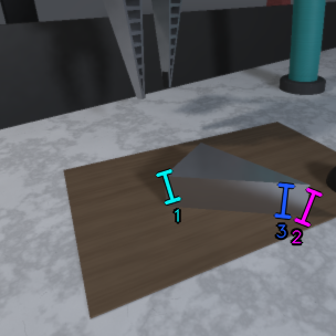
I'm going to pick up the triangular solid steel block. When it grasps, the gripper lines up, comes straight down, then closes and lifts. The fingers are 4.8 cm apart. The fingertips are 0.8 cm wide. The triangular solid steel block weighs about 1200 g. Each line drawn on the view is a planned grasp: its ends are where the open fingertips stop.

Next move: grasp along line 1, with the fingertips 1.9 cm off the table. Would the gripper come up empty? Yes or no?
Yes
